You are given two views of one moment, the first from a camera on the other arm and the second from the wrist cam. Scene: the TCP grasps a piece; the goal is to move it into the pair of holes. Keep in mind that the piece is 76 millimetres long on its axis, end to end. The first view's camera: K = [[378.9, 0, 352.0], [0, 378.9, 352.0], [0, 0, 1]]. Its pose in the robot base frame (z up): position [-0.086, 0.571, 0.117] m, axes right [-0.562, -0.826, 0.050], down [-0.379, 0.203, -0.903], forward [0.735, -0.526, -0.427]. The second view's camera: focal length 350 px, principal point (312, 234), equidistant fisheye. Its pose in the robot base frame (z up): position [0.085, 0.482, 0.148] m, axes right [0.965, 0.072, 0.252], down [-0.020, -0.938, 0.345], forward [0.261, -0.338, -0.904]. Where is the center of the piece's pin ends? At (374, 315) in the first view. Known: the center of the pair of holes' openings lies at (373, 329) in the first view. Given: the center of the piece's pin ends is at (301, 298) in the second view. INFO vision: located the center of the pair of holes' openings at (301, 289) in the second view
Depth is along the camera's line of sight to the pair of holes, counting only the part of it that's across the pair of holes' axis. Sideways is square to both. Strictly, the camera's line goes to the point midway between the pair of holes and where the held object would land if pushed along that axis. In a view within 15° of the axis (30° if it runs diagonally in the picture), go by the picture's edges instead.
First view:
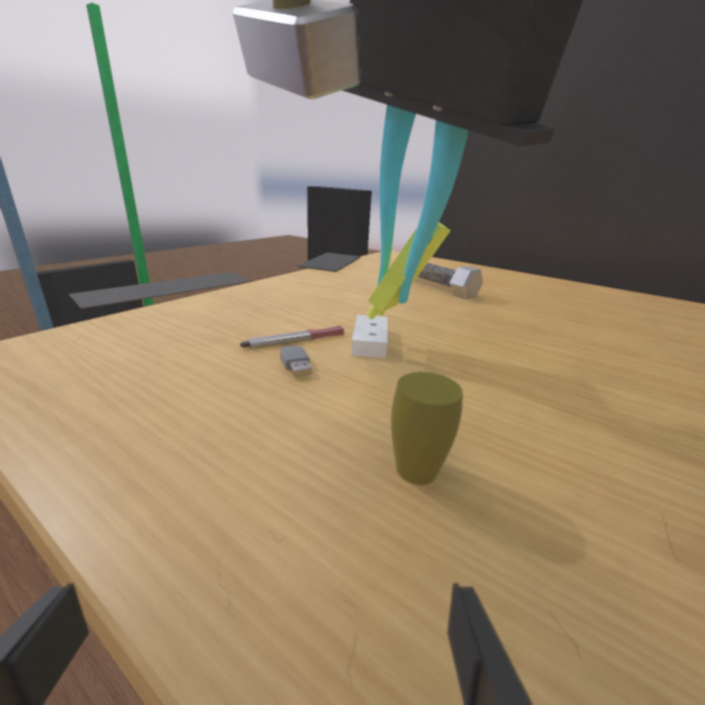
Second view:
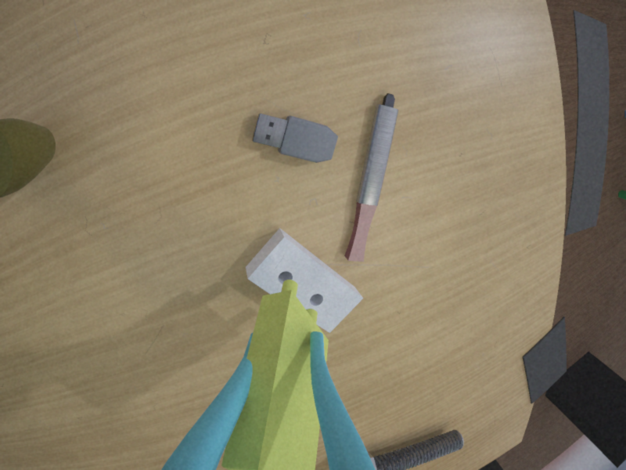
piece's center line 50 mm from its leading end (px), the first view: (415, 256)
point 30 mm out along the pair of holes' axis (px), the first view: (376, 290)
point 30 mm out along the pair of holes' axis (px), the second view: (318, 326)
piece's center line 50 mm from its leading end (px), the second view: (282, 410)
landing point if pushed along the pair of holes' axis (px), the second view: (295, 284)
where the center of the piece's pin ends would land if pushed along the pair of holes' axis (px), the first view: (373, 331)

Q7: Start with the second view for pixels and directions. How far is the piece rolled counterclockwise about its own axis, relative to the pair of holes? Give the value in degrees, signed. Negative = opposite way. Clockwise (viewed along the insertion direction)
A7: -21

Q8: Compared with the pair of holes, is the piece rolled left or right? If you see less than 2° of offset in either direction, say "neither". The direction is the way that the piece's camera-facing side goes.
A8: right

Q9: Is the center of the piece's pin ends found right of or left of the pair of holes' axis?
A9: left

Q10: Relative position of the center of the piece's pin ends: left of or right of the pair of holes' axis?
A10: left

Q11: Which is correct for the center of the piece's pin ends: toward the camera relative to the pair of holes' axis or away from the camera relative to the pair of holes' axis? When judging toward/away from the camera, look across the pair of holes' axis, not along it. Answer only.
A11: toward

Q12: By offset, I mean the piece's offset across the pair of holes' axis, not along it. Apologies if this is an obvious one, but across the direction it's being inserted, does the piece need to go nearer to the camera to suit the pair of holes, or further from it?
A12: further

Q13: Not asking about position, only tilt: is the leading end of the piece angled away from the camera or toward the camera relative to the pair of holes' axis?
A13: toward

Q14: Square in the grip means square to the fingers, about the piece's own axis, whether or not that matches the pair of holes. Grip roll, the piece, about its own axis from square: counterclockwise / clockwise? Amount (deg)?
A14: counterclockwise, 23°

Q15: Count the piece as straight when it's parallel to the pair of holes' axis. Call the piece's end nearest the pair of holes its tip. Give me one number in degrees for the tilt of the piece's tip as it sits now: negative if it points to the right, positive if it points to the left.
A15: -26°

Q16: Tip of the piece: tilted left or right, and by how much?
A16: Right by 26°

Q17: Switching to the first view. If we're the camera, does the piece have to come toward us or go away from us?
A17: away from us

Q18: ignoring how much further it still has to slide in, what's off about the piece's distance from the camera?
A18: it's too close

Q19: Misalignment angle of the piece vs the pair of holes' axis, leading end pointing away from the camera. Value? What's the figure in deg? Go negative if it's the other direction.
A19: 1
